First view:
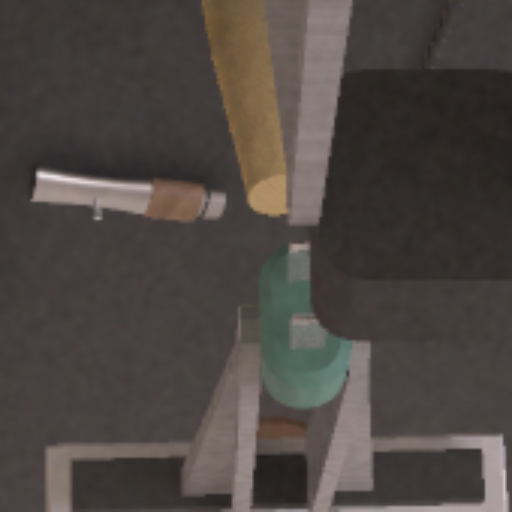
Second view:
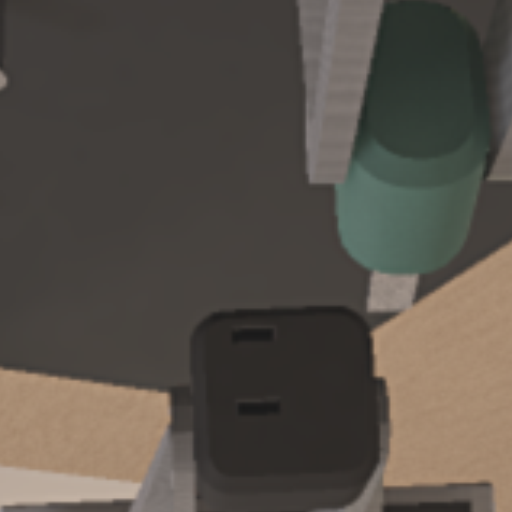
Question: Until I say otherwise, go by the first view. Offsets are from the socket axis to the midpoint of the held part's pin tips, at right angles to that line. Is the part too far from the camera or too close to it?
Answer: Too far from the camera, by 1 mm.
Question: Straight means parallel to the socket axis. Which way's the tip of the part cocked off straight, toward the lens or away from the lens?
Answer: Toward
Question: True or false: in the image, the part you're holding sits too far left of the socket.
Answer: True
